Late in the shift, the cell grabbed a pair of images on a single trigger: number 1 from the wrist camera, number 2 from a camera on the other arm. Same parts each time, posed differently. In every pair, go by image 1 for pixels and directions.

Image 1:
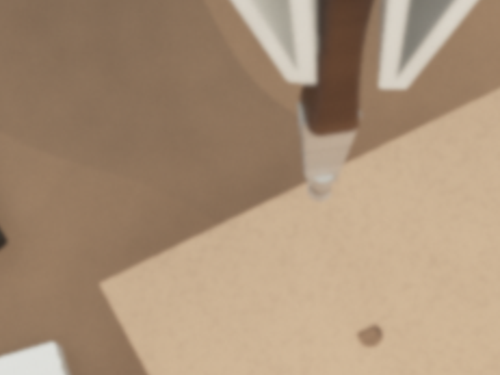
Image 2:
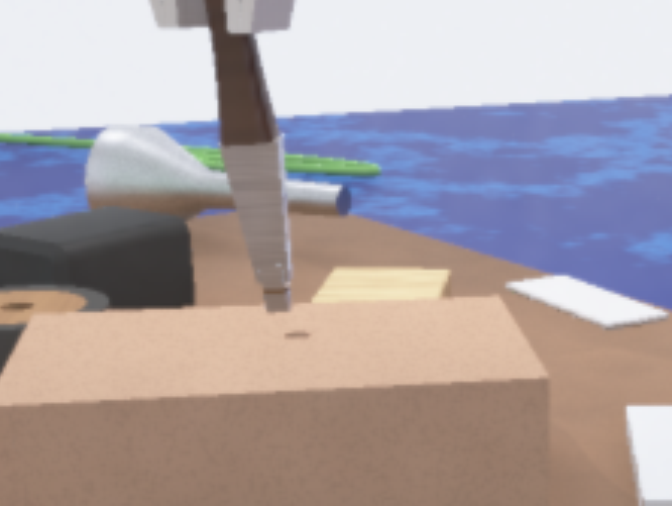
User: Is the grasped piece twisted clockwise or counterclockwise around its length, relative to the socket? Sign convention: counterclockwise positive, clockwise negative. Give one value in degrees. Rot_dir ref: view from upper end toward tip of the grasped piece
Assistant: -14.7
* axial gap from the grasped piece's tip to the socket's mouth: 11.6 mm

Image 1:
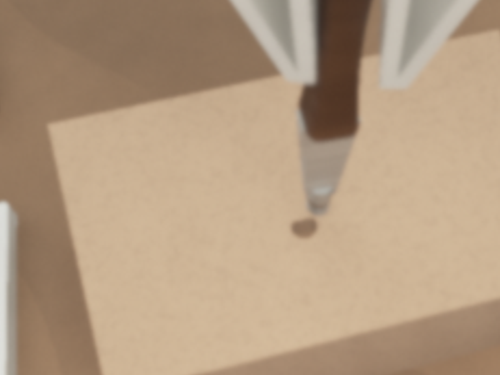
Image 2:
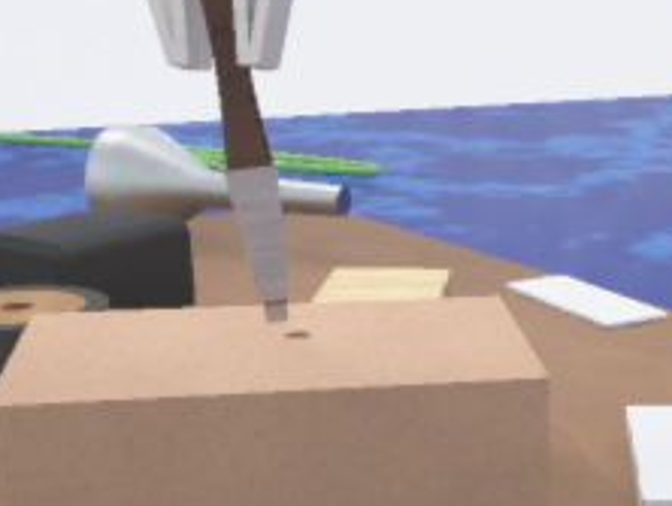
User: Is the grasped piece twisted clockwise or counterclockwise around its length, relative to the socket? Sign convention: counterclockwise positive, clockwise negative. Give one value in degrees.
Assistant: +0.6
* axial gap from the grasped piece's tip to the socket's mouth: 3.3 mm

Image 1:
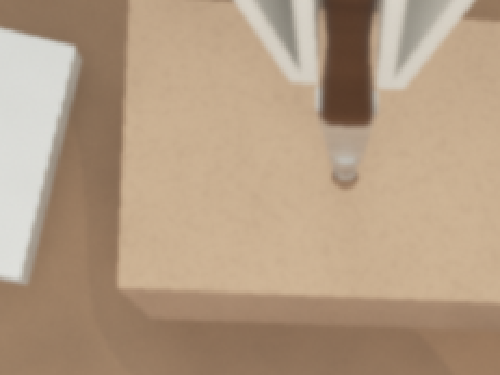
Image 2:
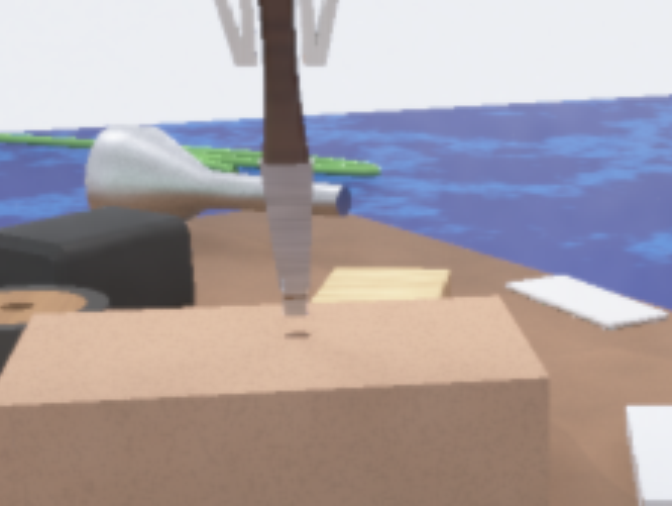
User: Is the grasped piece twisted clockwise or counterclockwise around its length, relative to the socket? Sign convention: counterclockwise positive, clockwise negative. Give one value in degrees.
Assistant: 0.0
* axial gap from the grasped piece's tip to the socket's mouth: 3.9 mm

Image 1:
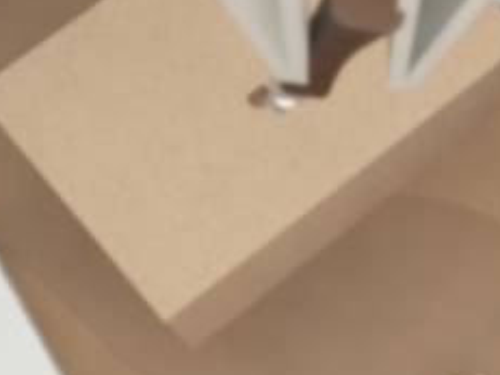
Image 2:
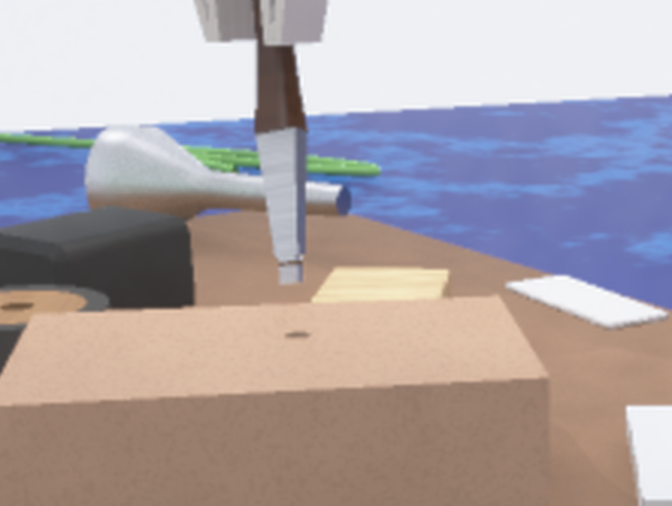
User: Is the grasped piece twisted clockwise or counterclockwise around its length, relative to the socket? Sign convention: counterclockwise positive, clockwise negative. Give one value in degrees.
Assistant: -40.8
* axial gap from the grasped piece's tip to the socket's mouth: 8.0 mm
